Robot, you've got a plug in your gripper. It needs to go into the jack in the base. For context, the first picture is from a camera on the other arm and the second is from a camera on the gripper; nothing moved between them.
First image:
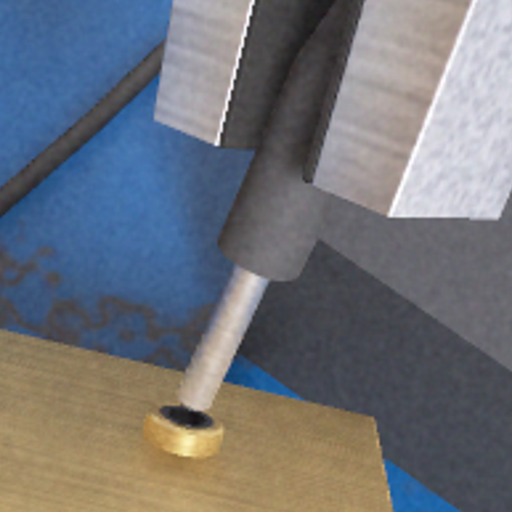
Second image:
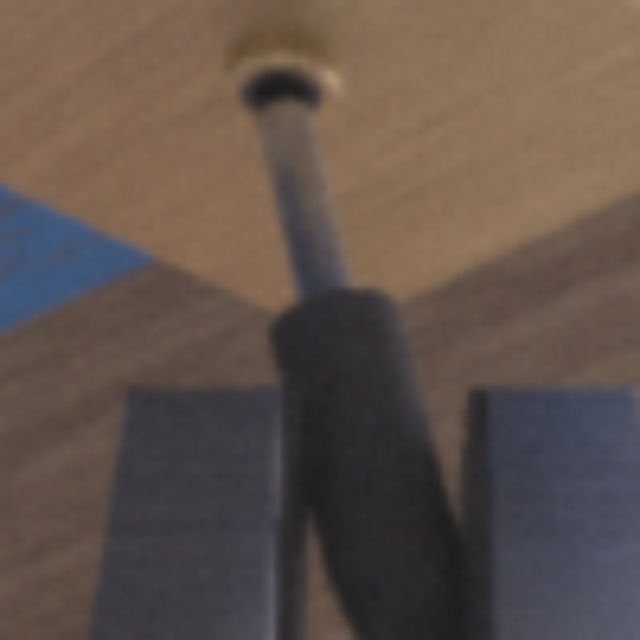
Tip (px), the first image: (191, 404)
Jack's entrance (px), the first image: (186, 416)
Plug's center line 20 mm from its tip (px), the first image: (266, 238)
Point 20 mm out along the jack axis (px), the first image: (235, 233)
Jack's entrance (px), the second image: (281, 95)
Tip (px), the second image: (280, 110)
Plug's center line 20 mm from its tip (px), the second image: (339, 346)
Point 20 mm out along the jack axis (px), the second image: (272, 332)
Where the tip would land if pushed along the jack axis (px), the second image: (281, 94)
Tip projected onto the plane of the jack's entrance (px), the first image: (188, 416)
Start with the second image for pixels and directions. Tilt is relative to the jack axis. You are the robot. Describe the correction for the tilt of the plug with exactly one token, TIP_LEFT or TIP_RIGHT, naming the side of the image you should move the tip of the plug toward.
TIP_RIGHT
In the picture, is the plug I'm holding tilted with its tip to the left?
Yes
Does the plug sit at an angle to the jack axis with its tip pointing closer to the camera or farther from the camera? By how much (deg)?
0.4 degrees closer
